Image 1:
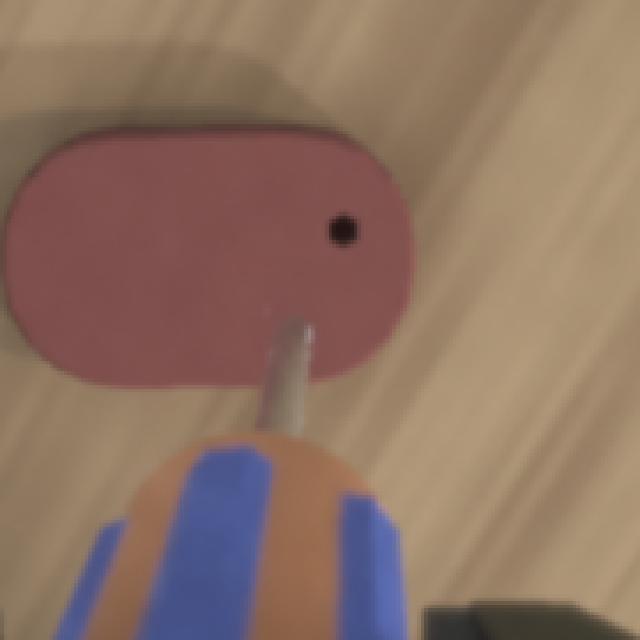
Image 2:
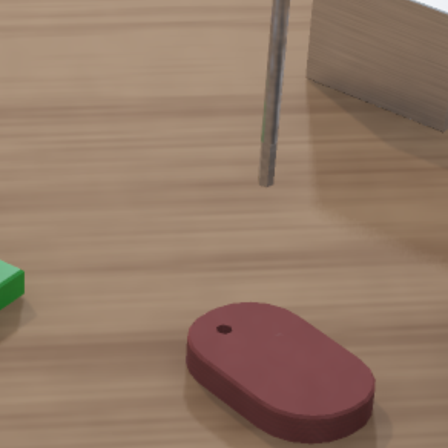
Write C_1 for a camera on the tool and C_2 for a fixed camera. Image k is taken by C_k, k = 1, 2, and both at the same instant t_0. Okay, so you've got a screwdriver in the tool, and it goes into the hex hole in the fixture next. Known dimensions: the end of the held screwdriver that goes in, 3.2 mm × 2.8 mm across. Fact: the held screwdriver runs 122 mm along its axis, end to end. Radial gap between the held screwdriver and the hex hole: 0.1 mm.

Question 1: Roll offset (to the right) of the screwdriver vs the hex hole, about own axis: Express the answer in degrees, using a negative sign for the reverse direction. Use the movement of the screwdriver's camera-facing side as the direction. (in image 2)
-1
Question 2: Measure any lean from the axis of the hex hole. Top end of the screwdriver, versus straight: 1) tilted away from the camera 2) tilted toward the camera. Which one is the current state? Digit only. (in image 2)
2
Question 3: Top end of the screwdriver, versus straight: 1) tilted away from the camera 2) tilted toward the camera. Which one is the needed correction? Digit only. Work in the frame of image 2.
1
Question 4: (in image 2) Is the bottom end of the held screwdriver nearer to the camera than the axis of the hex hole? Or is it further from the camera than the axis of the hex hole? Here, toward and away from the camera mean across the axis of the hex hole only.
Nearer
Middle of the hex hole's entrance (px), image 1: [343, 230]
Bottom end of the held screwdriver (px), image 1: [292, 330]
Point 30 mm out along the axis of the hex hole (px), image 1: [357, 286]
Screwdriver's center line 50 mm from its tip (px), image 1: [271, 464]
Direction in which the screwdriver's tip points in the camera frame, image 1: [0.06, -0.29, 0.96]
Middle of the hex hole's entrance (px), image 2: [224, 329]
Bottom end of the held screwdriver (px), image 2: [265, 183]
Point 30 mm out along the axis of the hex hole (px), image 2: [233, 202]
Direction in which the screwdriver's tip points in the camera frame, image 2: [-0.04, 0.76, 0.65]
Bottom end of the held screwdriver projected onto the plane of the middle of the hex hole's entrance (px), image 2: [252, 338]
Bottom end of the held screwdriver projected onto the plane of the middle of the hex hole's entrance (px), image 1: [285, 256]
